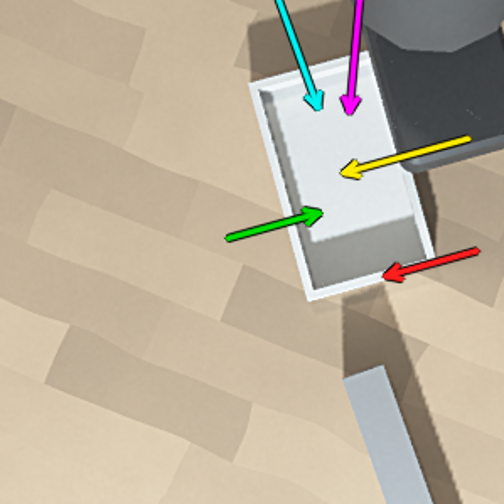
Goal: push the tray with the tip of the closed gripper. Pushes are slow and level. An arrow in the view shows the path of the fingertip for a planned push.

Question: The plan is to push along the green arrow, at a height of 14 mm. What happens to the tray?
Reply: It slides, and turns counterclockwise by about 10° (seen from above).

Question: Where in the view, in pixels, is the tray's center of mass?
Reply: (342, 176)

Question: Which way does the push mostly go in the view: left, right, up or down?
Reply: right
